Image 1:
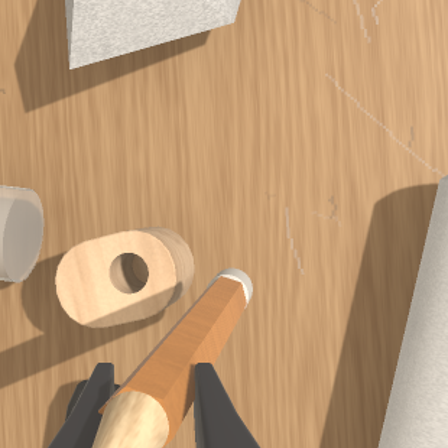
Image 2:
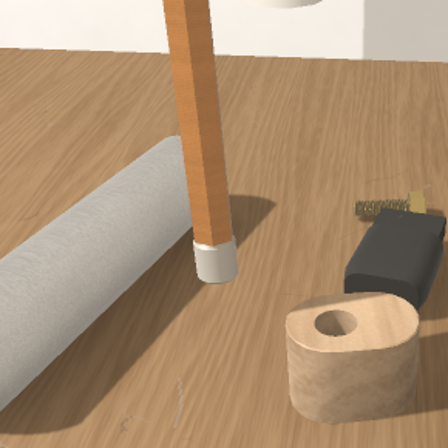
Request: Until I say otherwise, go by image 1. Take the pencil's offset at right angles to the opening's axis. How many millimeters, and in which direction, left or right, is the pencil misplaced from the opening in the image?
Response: 29 mm, right
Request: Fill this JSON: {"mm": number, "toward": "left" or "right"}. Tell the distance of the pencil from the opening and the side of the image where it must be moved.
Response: {"mm": 29, "toward": "left"}
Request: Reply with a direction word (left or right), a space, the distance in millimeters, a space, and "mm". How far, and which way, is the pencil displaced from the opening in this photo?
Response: right 29 mm
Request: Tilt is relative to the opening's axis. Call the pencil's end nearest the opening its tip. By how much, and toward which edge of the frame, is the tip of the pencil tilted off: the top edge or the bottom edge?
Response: 4° toward the top edge
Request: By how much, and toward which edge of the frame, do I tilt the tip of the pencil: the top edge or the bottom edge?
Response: 4° toward the bottom edge
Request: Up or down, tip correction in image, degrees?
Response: Down 4°
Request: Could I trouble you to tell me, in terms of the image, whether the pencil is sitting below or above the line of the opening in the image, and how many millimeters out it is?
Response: Below, 2 mm
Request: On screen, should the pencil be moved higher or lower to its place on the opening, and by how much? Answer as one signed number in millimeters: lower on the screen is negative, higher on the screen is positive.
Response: +2 mm
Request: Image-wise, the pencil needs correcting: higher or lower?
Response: Higher
